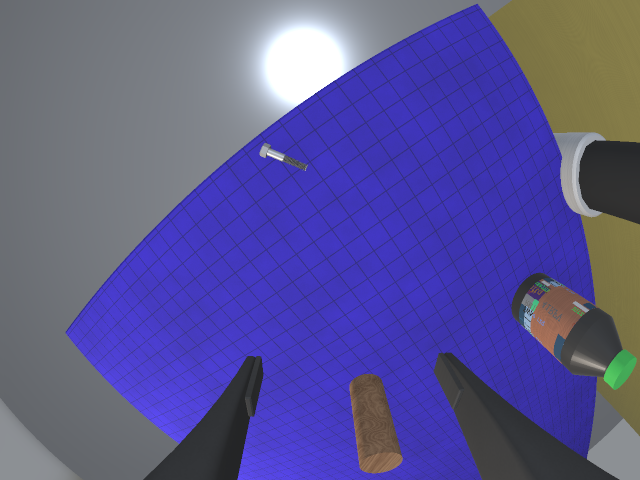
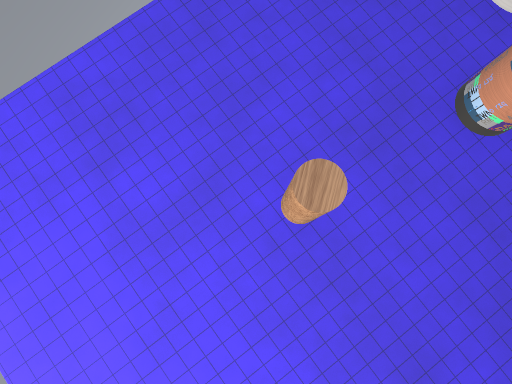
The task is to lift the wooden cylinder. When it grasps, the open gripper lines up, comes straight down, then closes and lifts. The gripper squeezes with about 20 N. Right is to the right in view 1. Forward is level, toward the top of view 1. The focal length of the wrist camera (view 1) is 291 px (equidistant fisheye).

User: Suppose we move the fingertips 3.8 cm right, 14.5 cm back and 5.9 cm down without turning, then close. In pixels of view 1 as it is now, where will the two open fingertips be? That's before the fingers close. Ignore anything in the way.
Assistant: [337, 445] and [417, 439]

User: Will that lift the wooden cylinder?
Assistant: Yes

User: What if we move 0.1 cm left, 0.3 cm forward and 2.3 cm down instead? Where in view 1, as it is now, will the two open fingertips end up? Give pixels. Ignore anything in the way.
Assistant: [267, 329] and [418, 328]

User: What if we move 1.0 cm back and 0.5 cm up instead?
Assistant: [263, 390] and [434, 385]

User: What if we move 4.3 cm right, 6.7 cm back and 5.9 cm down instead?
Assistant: [349, 384] and [444, 376]

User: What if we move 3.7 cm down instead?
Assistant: [274, 318] and [411, 318]
